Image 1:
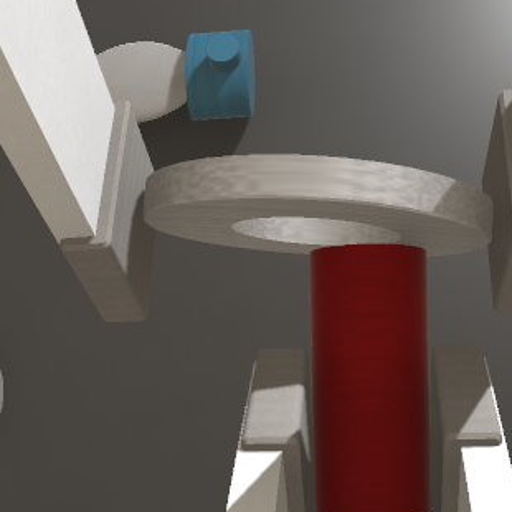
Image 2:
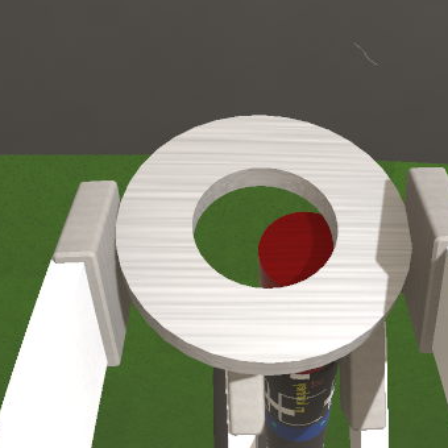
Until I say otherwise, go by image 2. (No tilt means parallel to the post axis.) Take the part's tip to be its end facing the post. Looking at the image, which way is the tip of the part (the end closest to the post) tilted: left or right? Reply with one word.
left

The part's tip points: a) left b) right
a

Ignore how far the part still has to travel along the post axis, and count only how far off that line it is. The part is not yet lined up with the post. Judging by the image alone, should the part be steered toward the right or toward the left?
Toward the right

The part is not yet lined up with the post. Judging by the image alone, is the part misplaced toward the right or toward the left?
Toward the left

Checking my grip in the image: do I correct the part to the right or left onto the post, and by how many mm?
Right, 7 mm
